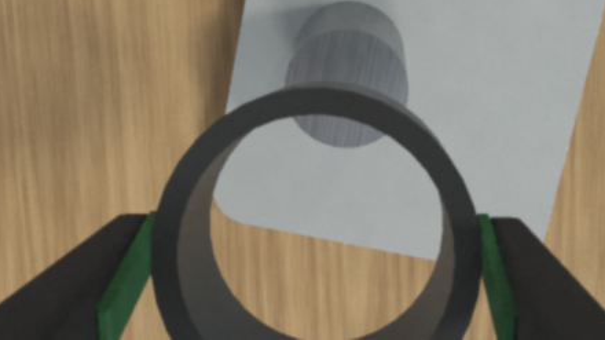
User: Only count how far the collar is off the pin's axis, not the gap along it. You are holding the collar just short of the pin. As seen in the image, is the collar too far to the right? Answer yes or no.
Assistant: No
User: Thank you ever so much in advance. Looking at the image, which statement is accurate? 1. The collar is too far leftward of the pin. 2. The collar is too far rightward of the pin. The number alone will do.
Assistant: 1
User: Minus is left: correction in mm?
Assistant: 1.2 mm
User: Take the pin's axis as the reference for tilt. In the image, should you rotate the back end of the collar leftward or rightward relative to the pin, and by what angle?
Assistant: Rightward, 2°
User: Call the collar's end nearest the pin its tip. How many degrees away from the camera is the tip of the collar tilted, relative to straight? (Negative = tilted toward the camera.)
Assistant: 16°
